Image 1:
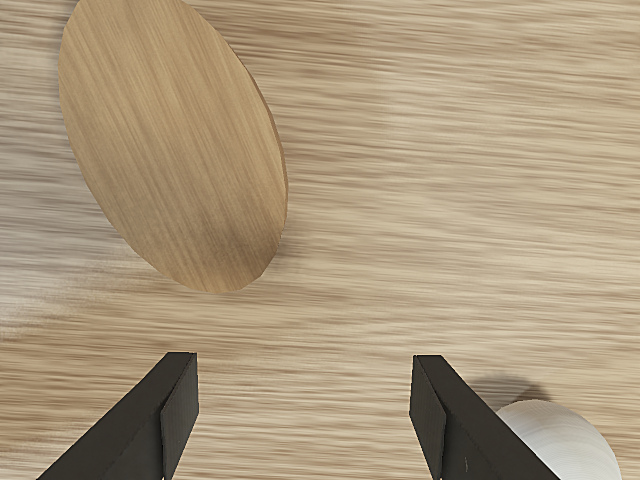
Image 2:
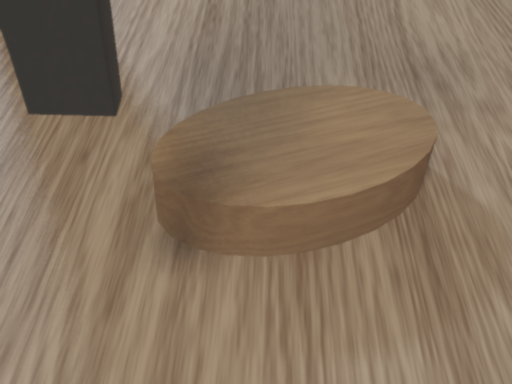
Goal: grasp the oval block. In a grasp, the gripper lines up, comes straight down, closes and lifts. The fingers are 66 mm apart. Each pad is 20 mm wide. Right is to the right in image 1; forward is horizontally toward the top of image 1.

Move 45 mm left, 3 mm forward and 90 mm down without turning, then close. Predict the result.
It slips out as the fingers close.

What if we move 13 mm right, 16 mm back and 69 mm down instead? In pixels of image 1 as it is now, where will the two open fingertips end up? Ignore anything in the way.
(263, 336) and (403, 337)

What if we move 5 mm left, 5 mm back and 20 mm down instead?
(198, 366) and (384, 368)

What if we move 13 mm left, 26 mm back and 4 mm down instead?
(165, 450) and (365, 451)

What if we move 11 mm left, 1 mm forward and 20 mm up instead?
(139, 418) and (388, 420)

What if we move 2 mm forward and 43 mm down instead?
(224, 321) and (388, 323)

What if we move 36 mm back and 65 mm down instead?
(236, 379) and (377, 381)

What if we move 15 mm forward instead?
(195, 337) and (413, 340)
